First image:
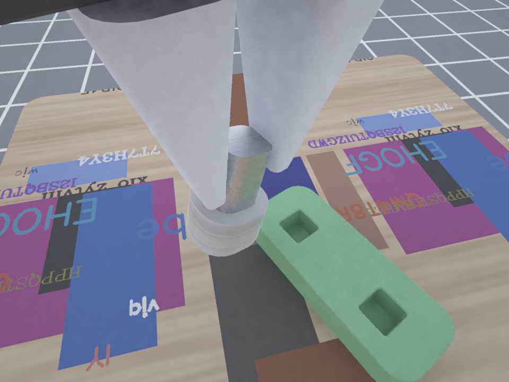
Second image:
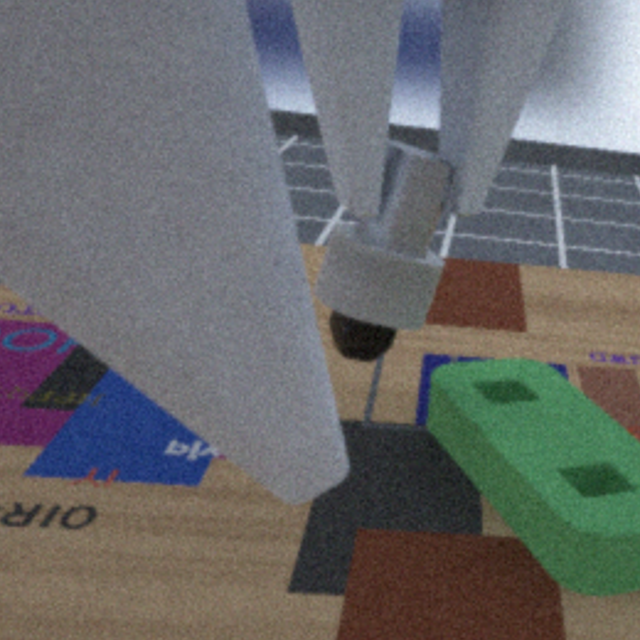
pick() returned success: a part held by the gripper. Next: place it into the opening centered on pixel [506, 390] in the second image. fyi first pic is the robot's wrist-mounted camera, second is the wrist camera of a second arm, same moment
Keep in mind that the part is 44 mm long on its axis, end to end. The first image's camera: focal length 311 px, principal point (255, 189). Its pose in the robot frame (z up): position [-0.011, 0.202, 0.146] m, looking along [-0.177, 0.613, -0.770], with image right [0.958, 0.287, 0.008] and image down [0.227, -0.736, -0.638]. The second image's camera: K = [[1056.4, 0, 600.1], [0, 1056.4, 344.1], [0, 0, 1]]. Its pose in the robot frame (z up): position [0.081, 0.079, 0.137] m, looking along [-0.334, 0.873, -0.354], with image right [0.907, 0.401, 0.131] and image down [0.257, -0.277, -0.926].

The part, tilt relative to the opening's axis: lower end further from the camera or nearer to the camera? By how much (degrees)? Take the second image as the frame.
Nearer, 6.4°
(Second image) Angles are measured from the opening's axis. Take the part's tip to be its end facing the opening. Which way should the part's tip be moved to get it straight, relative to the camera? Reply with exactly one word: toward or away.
away
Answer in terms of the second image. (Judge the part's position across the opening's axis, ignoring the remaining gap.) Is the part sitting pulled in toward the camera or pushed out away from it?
Pulled in toward the camera, 7.3 mm.
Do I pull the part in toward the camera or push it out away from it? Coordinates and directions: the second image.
Push it out away from the camera, 7.3 mm.
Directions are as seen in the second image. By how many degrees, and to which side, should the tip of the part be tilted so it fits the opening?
14.3° to the right
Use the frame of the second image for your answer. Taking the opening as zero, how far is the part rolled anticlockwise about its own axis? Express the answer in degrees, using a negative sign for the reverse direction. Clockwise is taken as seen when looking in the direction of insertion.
0.0
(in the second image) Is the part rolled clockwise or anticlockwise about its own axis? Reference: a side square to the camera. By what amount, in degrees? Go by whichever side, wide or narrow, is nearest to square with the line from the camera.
Anticlockwise, 23.7°
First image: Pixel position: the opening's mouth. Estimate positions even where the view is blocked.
(299, 225)
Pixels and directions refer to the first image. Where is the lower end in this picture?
(217, 247)
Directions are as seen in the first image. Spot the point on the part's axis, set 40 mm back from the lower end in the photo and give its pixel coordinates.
(240, 152)
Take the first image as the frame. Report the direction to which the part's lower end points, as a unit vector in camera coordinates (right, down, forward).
[-0.22, 0.74, 0.64]
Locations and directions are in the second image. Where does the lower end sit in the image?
(352, 354)
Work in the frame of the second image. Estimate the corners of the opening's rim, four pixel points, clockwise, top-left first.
(471, 382), (518, 377), (541, 398), (492, 403)
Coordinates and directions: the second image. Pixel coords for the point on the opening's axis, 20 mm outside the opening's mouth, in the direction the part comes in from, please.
(515, 305)
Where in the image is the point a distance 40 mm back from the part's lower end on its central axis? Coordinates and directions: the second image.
(415, 171)
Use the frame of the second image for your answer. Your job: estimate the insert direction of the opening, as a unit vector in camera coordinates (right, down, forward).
[-0.13, 0.93, 0.35]
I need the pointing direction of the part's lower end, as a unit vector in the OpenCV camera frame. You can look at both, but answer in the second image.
[-0.36, 0.91, 0.20]
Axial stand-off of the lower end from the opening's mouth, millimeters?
8.7 mm
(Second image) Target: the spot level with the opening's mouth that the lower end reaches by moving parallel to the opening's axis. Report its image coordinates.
(350, 393)
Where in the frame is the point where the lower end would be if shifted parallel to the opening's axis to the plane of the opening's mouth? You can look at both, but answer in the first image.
(219, 259)
